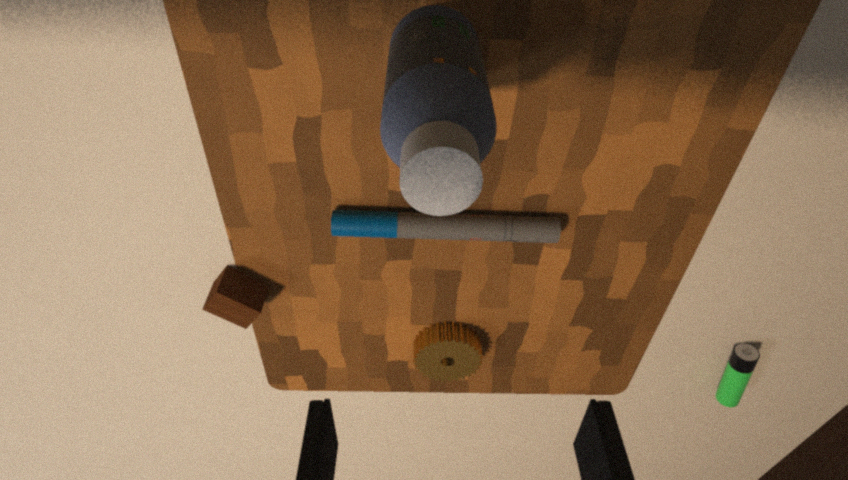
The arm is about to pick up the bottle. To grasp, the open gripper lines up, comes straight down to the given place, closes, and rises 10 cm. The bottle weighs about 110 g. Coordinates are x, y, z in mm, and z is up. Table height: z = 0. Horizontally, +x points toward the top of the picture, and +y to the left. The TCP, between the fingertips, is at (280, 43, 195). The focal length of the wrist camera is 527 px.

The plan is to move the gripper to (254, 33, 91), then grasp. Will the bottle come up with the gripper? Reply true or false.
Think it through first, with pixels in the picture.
Open fingertips: (395, 228) and (535, 229)
Their height above the table: 91 mm
Way in: clear.
Between the pads: nothing. They close 13 mm to the side of it.
Answer: false
